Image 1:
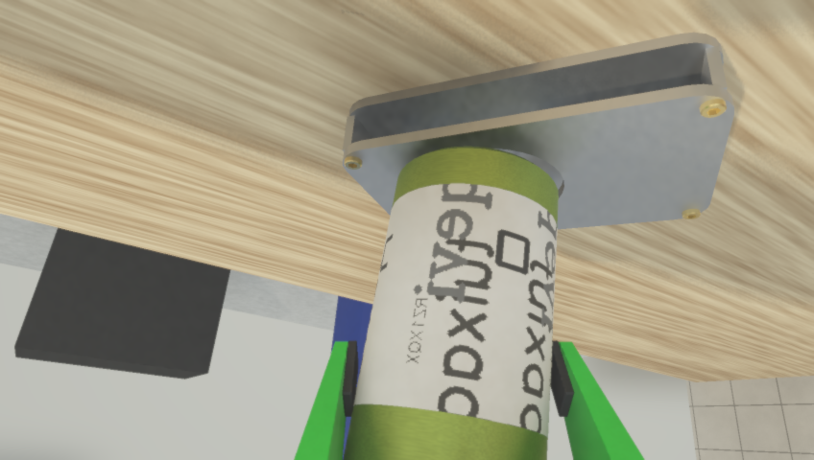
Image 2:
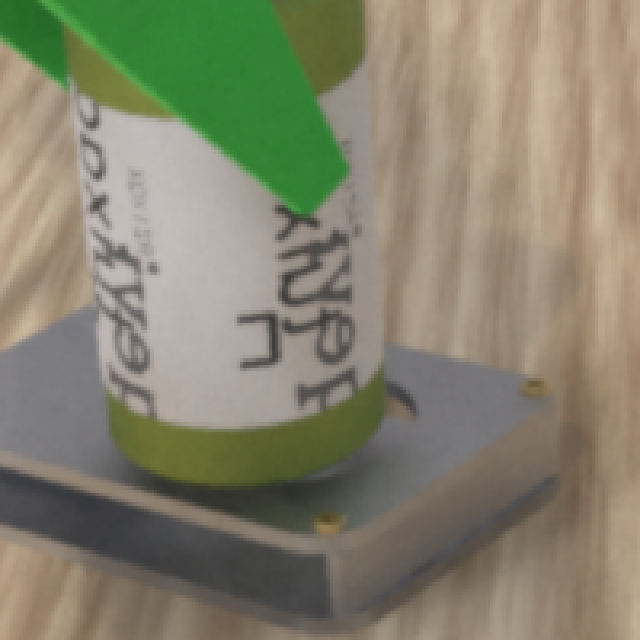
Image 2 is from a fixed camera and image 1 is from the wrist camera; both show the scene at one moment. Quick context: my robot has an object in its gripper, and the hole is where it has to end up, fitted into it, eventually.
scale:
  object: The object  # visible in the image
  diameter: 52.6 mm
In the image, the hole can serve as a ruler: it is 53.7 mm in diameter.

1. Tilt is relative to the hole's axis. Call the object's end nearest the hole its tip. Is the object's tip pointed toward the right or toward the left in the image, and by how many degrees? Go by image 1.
Toward the right, 5°
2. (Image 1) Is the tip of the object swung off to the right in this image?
Yes.
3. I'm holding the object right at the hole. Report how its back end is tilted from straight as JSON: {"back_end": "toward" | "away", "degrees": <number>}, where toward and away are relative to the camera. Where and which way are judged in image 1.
{"back_end": "toward", "degrees": 2}
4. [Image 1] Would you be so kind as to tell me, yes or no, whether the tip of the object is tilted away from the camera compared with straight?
Yes
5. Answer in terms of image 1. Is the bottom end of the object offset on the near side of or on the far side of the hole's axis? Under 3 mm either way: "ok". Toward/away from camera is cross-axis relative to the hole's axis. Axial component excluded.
near side
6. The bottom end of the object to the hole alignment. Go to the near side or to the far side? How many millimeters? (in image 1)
8.5 mm to the far side
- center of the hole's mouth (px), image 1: [484, 189]
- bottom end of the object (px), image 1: [476, 188]
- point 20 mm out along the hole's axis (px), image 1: [483, 242]
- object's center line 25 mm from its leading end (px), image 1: [468, 257]
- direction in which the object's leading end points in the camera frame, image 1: [0.16, -0.90, 0.41]
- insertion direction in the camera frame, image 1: [0.07, -0.92, 0.39]
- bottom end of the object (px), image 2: [247, 421]
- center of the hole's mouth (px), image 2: [277, 422]
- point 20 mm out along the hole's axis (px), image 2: [268, 326]
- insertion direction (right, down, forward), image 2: [0.10, 0.87, 0.48]
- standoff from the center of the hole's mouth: 4.0 mm
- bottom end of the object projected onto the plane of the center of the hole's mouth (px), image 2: [249, 440]
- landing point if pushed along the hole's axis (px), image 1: [476, 177]
